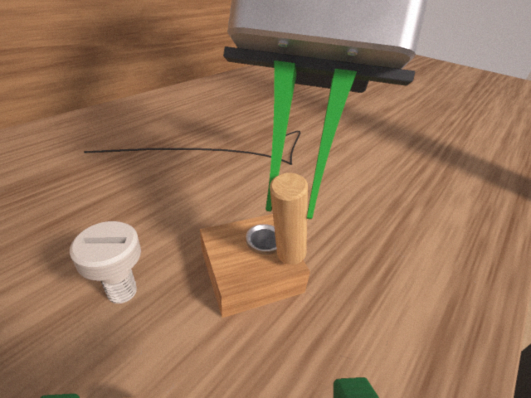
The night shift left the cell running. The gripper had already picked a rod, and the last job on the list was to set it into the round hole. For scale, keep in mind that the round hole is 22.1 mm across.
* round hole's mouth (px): (265, 237)
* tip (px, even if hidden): (291, 252)
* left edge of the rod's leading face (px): (279, 251)
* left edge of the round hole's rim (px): (250, 234)
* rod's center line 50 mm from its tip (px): (289, 207)
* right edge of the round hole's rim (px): (279, 239)
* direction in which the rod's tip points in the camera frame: [0.09, 0.66, 0.75]
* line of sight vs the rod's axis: 31°
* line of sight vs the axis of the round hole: 45°
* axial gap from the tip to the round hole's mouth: 0.43 cm
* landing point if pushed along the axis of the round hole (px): (290, 256)
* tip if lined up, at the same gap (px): (265, 233)
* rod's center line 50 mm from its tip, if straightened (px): (301, 197)
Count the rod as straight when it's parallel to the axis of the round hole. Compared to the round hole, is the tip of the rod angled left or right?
Right.
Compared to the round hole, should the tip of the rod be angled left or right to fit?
Left.
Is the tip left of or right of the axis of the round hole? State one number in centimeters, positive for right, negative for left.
2.10
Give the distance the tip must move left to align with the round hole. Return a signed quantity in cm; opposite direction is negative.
2.10
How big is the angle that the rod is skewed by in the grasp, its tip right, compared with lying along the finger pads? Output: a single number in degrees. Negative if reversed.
7
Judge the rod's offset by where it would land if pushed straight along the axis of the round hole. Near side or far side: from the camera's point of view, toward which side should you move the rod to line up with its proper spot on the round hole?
Far side
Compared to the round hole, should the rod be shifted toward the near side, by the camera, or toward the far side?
Toward the far side, 15.5 mm.
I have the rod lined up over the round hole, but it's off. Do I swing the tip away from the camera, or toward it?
Toward the camera.
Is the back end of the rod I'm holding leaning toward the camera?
Yes.
